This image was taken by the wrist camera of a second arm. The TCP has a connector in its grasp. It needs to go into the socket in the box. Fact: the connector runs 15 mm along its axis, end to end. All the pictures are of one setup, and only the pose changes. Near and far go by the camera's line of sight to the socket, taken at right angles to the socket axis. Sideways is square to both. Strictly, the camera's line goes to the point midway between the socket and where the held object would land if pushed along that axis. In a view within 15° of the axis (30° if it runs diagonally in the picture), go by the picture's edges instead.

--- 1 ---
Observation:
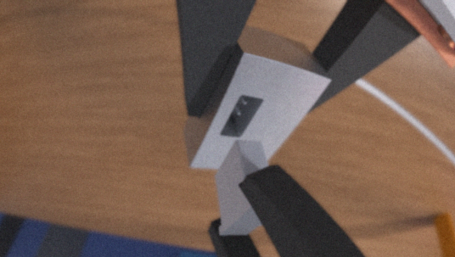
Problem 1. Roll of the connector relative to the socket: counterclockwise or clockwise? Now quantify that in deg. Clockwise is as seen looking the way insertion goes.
Counterclockwise, 4.2°
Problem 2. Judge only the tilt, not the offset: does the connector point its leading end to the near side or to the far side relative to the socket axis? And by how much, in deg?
Near side, 0.7°
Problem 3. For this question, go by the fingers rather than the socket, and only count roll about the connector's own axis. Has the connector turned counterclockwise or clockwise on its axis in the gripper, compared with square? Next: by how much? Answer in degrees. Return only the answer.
Clockwise, 0.1°
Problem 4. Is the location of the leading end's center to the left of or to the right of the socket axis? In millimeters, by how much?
Left, 4 mm
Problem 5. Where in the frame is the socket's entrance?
(240, 118)

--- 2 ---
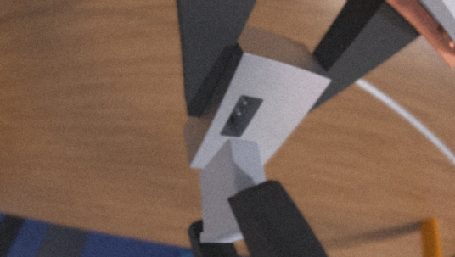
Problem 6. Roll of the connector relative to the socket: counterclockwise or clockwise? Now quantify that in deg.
0.0°
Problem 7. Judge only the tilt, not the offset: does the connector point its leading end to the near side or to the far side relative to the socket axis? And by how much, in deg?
Near side, 6.4°
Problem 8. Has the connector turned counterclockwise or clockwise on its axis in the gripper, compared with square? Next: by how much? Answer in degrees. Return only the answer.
0.0°
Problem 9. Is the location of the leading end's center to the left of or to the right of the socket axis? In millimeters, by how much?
Left, 6 mm
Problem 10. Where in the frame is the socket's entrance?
(240, 118)

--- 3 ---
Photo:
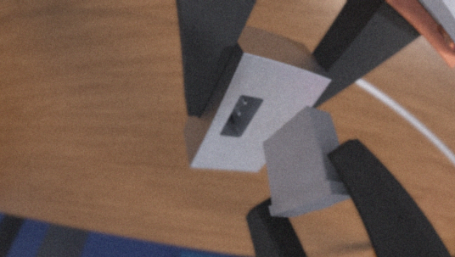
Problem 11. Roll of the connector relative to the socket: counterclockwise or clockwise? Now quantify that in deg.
Clockwise, 1.0°
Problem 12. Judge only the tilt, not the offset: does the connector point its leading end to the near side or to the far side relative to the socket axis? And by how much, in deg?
Near side, 8.4°
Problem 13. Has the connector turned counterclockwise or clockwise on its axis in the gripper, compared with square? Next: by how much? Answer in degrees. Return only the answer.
Counterclockwise, 11.2°
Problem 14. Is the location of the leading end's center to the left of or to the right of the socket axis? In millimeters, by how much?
Right, 11 mm
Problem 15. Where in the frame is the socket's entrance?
(240, 118)

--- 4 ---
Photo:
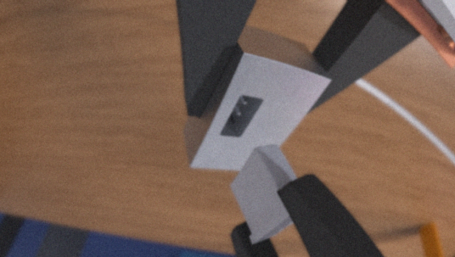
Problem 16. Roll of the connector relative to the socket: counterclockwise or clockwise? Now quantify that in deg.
Counterclockwise, 3.1°
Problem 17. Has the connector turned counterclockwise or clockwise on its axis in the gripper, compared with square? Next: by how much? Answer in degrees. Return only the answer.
Counterclockwise, 2.8°
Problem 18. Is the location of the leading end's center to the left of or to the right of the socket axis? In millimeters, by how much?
Left, 1 mm
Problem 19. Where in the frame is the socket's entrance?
(240, 118)

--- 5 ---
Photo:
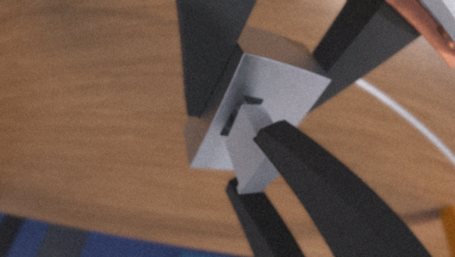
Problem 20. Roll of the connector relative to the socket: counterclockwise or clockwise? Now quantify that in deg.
Counterclockwise, 5.6°
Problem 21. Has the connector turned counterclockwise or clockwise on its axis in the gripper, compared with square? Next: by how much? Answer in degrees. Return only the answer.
0.0°
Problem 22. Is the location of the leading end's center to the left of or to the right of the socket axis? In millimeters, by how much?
0 mm
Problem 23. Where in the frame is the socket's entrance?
(240, 118)

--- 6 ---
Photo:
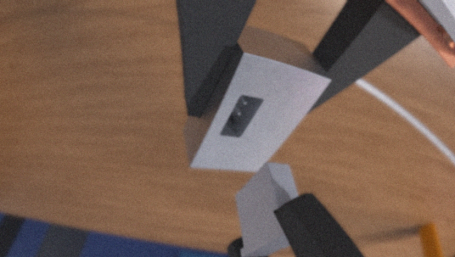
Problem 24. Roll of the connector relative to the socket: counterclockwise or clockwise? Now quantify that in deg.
0.0°
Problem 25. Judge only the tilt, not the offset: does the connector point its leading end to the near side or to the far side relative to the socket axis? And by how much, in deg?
0.0°
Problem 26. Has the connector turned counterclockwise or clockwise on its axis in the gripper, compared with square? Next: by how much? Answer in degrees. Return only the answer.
0.0°
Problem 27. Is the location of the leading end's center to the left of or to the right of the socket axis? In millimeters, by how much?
0 mm
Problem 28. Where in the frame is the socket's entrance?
(240, 118)

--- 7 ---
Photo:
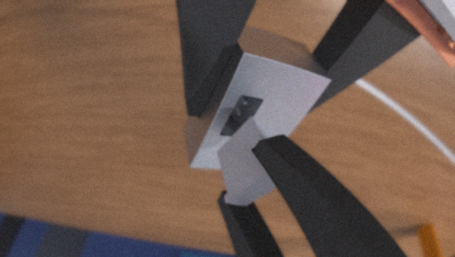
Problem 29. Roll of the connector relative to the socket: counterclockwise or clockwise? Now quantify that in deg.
Clockwise, 15.6°
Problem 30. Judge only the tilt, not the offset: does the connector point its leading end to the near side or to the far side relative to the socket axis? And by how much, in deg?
Far side, 1.8°
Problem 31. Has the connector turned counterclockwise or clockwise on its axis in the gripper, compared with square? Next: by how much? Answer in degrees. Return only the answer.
Clockwise, 15.6°
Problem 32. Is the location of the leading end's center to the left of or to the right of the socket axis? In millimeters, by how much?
Left, 1 mm
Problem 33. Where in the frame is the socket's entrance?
(240, 118)

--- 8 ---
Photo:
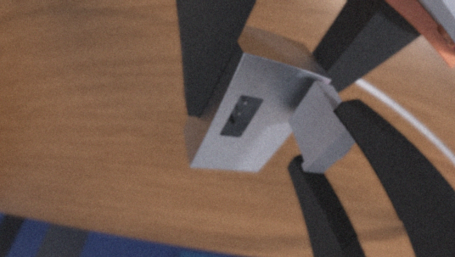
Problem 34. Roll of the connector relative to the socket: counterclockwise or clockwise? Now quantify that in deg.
Counterclockwise, 1.5°
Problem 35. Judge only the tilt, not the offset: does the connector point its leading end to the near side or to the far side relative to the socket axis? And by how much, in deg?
0.0°
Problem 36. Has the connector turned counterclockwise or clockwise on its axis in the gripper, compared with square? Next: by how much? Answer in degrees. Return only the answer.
0.0°
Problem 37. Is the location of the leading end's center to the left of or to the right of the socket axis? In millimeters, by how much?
Right, 19 mm
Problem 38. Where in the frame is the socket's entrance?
(240, 118)
